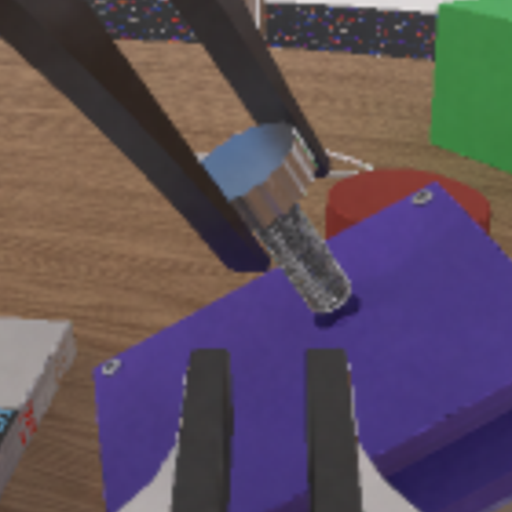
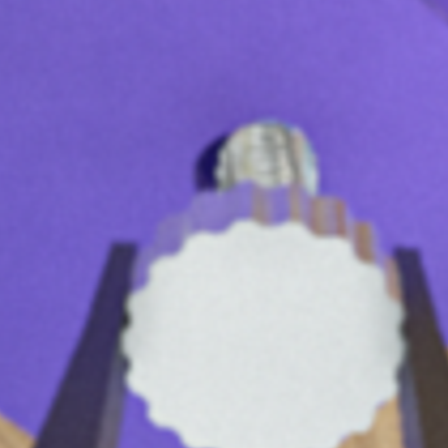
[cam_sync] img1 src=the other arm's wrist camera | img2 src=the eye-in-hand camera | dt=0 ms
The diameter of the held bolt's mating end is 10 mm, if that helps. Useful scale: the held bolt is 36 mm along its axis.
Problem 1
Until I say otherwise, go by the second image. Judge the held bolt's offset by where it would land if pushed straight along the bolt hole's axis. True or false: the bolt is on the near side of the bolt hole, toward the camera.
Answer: True
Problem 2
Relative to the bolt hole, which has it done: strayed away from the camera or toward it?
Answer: toward
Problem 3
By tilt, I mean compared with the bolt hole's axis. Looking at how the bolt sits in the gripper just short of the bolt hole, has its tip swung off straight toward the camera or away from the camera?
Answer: Its tip has swung 3° away from the camera.
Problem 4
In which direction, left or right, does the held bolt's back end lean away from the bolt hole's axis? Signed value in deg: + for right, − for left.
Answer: -4
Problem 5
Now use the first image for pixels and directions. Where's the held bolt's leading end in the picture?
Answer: (331, 296)
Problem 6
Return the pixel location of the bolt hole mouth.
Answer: (336, 311)
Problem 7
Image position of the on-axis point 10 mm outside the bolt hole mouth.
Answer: (316, 274)
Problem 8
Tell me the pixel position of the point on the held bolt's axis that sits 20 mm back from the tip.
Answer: (282, 226)
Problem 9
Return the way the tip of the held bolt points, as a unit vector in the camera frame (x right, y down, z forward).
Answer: [0.48, 0.66, 0.57]
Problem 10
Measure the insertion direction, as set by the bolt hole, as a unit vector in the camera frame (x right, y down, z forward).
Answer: [0.42, 0.72, 0.56]
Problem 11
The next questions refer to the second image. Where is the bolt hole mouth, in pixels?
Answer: (241, 174)
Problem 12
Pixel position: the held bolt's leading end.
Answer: (268, 160)
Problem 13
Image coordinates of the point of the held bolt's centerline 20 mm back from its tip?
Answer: (266, 253)
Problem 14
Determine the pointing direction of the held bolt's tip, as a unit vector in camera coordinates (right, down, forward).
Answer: [-0.01, -0.42, 0.91]
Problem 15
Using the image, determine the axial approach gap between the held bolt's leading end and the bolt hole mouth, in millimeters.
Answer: 1.3
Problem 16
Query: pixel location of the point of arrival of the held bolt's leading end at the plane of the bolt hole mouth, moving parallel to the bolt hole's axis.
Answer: (267, 155)
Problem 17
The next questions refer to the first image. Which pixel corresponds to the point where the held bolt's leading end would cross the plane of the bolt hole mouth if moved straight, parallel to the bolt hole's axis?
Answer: (333, 301)
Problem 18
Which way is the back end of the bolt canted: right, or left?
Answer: It's canted left.
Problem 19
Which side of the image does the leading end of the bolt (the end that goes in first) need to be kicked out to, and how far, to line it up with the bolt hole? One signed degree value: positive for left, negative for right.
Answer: 5°
